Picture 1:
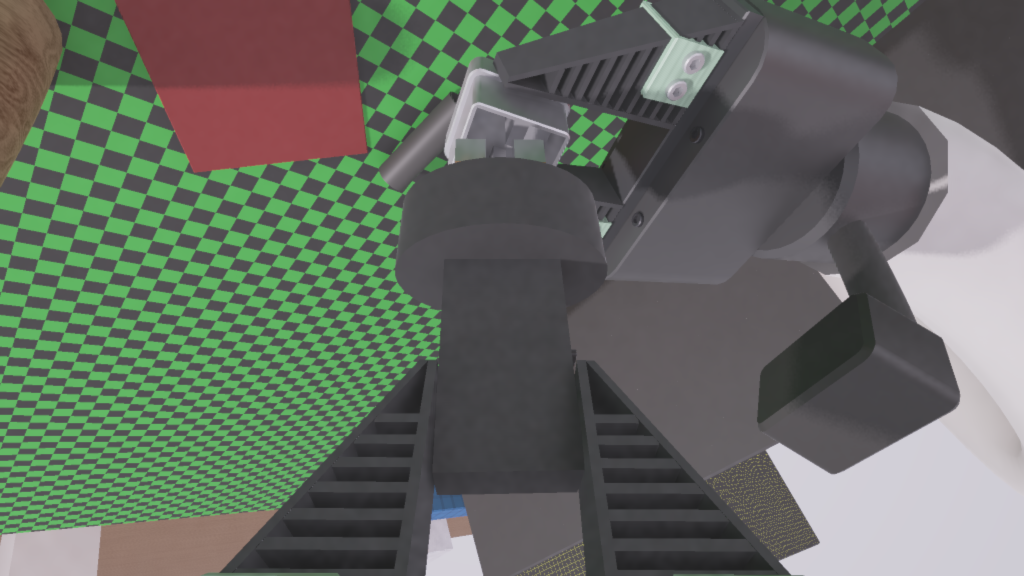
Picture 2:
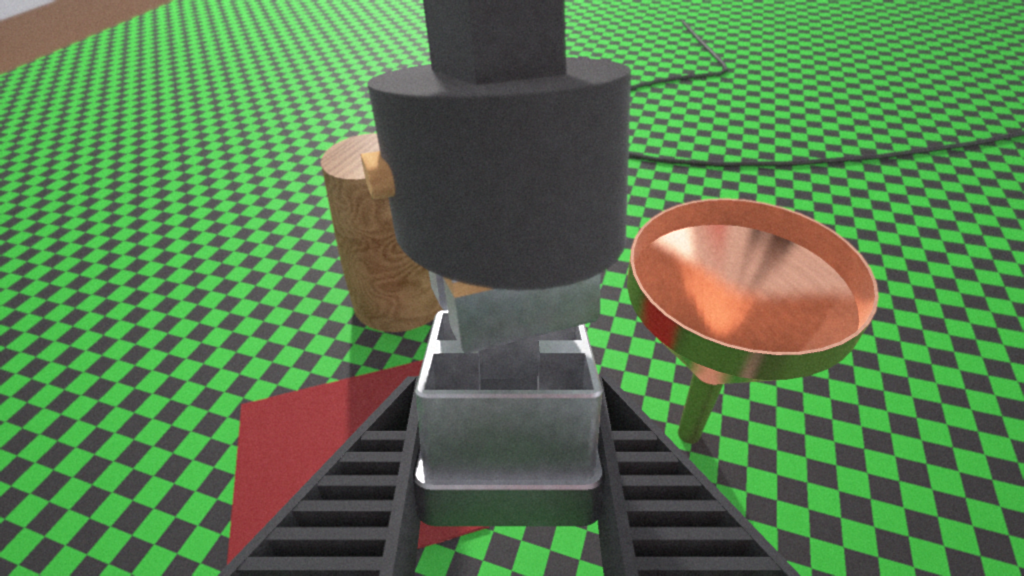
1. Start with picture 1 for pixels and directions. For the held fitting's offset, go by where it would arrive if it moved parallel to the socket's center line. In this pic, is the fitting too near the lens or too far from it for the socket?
Too near

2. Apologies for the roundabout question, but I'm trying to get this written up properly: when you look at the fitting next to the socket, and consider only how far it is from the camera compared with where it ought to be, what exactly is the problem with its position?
It's too close to the camera

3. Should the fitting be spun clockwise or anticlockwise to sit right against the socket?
clockwise

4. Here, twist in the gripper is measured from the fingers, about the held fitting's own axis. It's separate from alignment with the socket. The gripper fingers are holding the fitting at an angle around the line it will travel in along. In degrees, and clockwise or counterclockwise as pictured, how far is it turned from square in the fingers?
2 degrees, clockwise

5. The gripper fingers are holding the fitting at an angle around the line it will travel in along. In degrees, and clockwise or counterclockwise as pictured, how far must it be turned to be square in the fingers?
2 degrees, counterclockwise

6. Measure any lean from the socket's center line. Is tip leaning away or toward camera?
toward

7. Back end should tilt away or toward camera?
toward

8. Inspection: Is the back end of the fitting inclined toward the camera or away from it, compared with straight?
The back end is inclined 5° away from the camera.

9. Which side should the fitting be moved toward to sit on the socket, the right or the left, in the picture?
right
